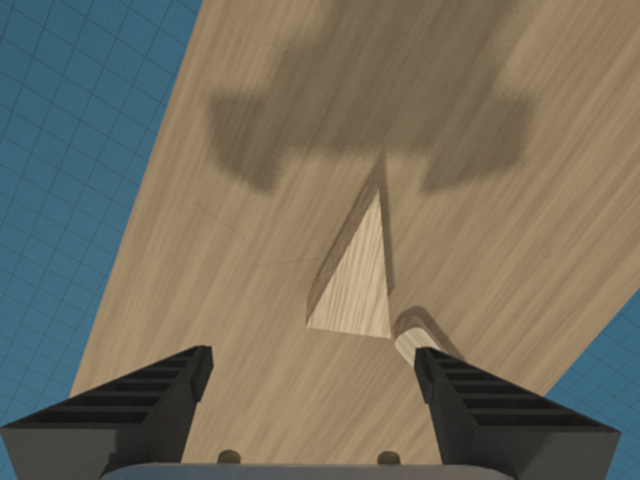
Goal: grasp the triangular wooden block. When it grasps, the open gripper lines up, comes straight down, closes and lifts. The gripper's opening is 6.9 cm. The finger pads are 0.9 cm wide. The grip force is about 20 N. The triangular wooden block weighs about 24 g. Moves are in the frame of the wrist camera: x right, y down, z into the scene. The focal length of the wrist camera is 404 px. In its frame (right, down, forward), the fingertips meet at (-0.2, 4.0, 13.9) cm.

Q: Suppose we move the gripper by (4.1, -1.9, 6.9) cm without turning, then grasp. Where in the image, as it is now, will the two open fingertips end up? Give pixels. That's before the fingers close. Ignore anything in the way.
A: (327, 281) and (461, 282)

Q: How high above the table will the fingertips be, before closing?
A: 0.6 cm

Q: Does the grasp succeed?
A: No.
